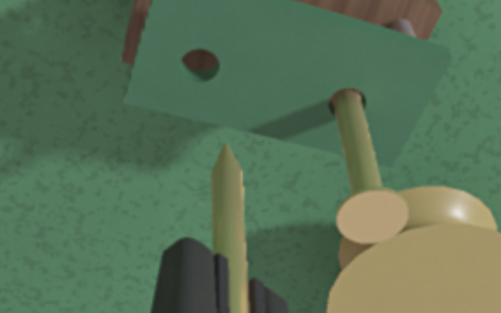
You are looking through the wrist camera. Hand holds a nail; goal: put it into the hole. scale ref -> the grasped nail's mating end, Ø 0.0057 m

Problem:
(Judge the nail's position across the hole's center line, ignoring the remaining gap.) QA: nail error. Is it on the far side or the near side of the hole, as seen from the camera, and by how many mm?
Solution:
Far side, 10 mm

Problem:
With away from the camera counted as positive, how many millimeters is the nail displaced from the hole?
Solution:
10 mm

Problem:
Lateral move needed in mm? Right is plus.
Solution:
-5 mm

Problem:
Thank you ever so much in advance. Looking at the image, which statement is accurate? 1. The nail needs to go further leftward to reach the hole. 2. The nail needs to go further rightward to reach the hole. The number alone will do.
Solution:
1
